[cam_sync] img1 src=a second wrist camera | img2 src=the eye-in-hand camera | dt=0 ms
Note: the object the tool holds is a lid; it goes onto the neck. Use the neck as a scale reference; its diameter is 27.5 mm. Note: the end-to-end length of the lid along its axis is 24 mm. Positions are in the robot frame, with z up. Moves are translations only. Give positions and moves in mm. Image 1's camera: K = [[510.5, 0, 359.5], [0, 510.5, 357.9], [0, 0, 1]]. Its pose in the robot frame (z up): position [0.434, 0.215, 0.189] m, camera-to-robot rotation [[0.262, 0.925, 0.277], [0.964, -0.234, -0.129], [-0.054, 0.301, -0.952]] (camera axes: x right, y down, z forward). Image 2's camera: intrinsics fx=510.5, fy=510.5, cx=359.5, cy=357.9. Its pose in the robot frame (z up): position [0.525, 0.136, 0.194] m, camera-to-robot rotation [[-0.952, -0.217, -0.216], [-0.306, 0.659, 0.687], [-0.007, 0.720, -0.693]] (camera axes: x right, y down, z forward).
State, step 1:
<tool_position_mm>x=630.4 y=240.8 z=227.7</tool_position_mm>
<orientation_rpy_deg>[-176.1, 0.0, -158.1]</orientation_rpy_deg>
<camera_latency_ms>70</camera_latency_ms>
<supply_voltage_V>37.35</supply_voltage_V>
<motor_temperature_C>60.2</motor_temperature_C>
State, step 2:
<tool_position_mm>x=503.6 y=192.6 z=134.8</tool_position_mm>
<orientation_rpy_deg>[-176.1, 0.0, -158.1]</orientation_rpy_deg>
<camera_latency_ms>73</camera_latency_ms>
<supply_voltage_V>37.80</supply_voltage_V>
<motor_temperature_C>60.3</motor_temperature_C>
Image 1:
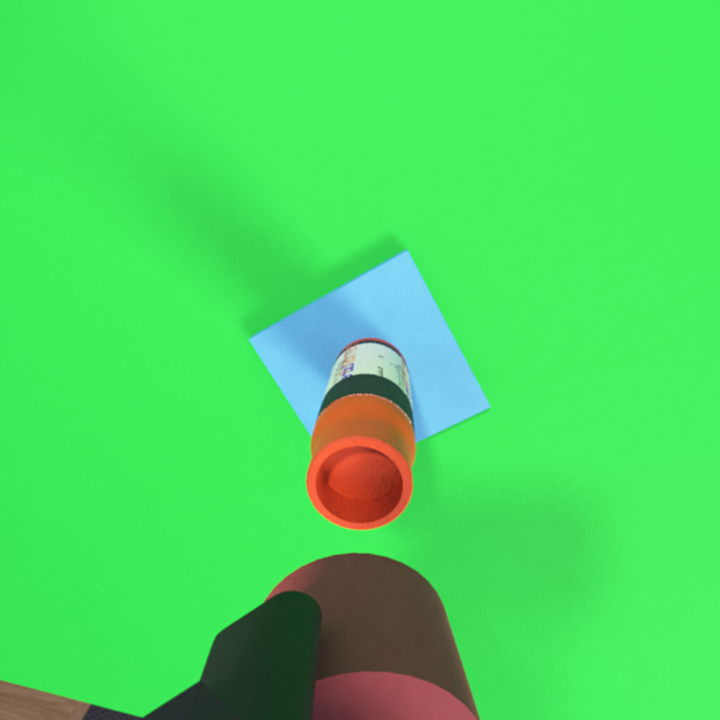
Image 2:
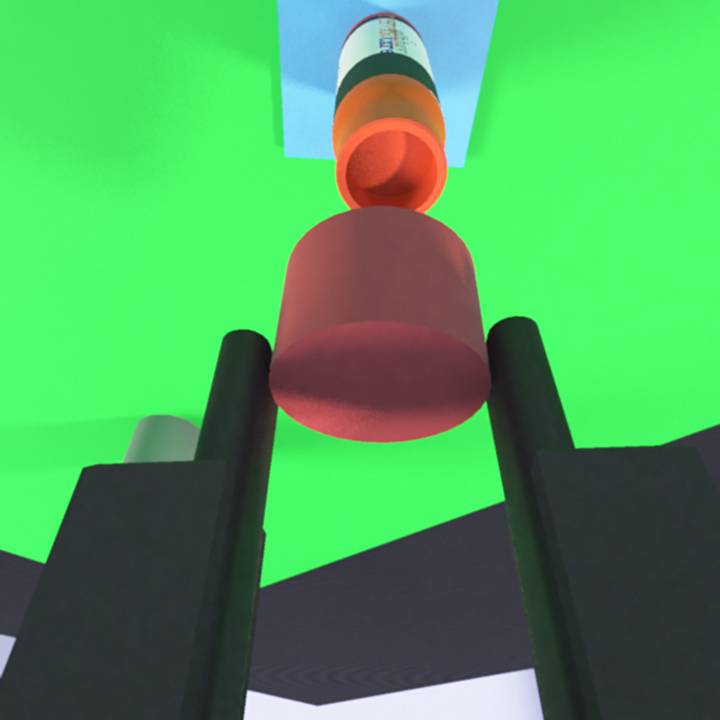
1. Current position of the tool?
x=503.6 y=192.6 z=134.8
